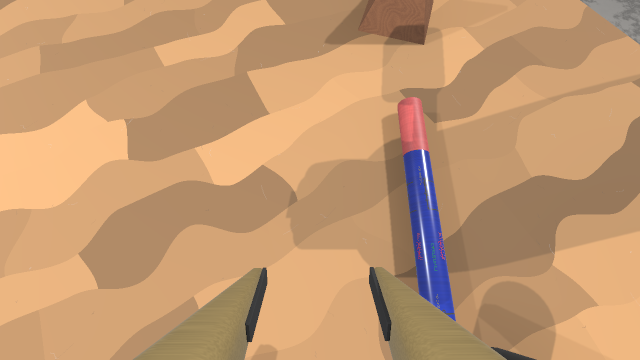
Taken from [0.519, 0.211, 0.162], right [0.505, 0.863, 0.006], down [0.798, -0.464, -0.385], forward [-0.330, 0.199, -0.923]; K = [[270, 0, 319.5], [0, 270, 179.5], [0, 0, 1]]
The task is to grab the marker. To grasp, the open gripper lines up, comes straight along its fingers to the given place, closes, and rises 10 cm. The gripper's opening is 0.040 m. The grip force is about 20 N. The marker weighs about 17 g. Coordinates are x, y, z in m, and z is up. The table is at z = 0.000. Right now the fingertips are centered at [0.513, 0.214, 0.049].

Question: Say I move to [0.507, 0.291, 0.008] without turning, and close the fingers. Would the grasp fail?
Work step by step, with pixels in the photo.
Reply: Open fingertips: [390, 200] and [457, 200]
Their height above the table: 0.008 m
Way in: clear.
The fingers overlap it by 0.013 m from their tips.
Width at the pads: 0.015 m
Once gripped, the pads press on it head-on.
Weight: about 17 g
Center of mass: [422, 199]
The pads can hold that.
Answer: No

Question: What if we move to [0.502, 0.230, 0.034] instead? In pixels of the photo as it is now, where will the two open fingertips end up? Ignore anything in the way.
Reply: [292, 236] and [377, 235]

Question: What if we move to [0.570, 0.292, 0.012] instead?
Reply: [467, 299] and [545, 298]

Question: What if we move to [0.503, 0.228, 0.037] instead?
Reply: [289, 240] and [376, 239]

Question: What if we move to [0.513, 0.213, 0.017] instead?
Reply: [276, 279] and [356, 279]
